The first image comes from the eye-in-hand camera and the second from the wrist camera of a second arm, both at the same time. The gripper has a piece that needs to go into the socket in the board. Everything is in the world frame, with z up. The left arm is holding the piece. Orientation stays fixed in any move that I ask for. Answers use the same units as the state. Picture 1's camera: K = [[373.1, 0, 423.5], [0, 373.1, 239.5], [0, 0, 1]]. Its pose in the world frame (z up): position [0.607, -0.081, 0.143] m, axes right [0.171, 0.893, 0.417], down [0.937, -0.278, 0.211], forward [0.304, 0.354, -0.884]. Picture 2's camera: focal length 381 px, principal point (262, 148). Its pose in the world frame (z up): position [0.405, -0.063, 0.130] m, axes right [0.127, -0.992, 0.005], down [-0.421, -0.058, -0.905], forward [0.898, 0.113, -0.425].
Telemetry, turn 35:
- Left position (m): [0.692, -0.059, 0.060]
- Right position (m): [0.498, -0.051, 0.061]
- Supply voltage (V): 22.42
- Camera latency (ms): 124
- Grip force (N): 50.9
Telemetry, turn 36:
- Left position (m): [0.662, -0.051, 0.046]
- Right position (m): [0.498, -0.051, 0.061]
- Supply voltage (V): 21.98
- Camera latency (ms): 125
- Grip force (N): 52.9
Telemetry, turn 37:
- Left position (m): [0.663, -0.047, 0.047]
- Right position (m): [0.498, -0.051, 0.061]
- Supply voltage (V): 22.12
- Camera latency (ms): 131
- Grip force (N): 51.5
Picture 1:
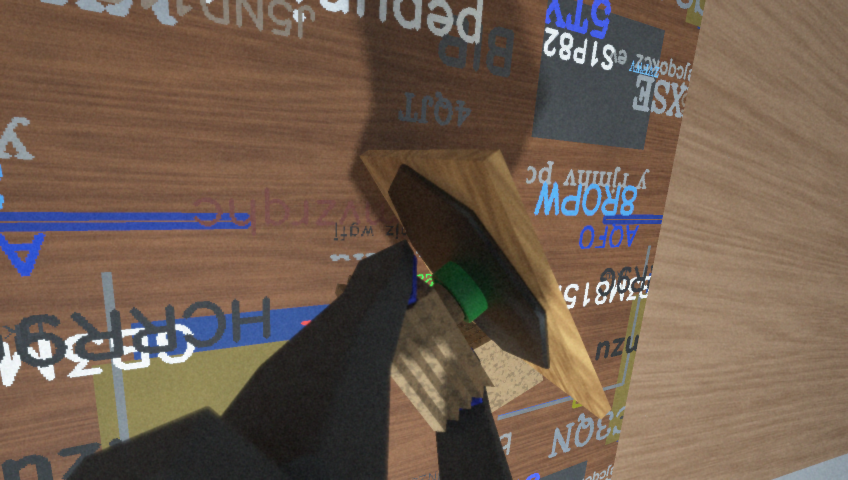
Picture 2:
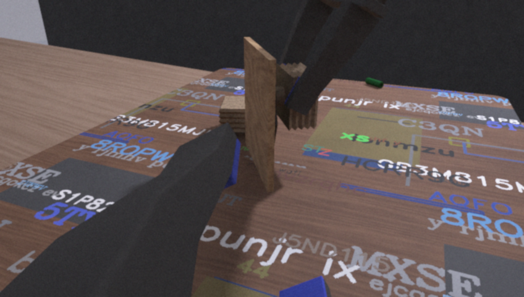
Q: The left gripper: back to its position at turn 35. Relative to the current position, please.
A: [0.029, -0.012, 0.013]
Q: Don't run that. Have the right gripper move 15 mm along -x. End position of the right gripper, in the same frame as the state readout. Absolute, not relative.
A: [0.483, -0.051, 0.061]
